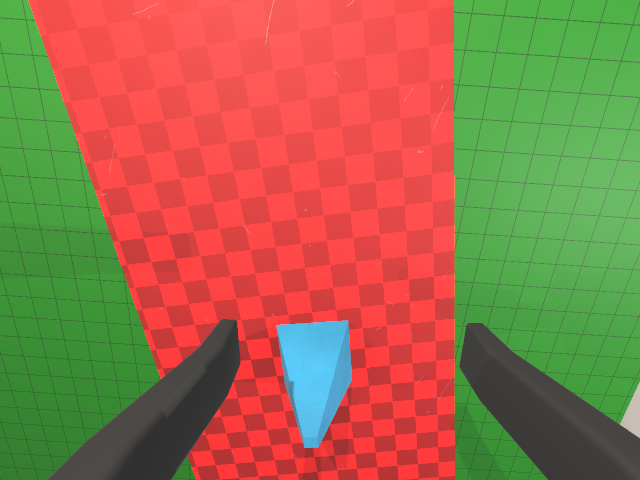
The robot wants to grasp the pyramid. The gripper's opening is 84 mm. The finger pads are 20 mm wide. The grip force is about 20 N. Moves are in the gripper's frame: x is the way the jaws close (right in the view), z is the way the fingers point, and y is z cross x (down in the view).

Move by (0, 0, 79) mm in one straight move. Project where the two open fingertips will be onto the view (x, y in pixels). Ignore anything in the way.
(273, 264) and (408, 265)

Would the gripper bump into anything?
No
